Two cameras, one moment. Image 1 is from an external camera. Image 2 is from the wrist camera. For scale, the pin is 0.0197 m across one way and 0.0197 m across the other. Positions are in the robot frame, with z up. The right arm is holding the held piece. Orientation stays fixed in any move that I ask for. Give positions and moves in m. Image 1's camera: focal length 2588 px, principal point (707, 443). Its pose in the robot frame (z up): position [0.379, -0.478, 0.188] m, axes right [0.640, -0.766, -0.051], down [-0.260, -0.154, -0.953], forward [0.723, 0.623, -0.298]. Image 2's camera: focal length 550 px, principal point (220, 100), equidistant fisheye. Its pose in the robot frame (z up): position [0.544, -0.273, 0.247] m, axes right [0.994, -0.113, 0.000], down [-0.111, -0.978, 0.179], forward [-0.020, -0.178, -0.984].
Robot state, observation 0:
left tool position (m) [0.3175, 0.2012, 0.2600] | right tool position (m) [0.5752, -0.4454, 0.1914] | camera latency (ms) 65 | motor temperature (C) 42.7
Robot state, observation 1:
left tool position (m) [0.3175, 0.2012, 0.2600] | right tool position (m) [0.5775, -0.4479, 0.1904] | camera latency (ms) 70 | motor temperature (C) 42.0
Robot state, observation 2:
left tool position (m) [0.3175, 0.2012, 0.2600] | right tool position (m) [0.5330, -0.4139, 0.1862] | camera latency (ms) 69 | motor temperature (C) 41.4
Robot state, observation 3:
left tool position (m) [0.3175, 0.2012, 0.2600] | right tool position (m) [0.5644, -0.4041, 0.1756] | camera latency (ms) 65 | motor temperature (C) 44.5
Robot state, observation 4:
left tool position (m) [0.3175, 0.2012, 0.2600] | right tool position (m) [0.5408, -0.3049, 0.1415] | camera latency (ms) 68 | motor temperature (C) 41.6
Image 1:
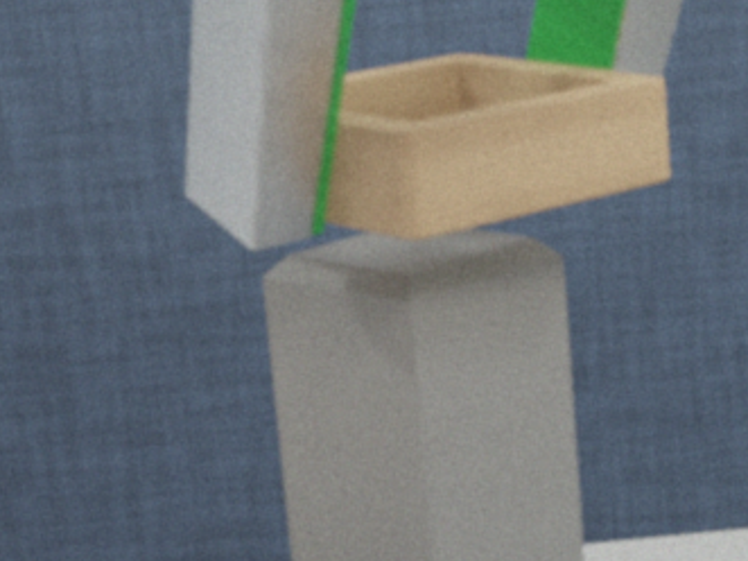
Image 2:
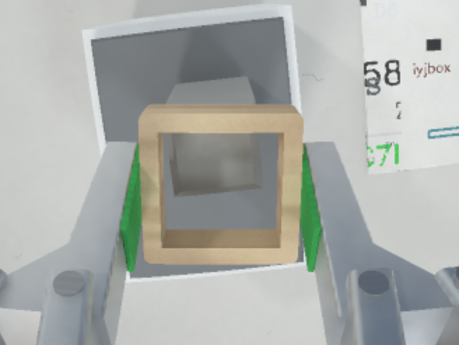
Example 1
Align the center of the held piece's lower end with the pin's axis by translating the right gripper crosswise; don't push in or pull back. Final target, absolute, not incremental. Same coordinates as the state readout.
[0.5397, -0.3010, 0.1415]
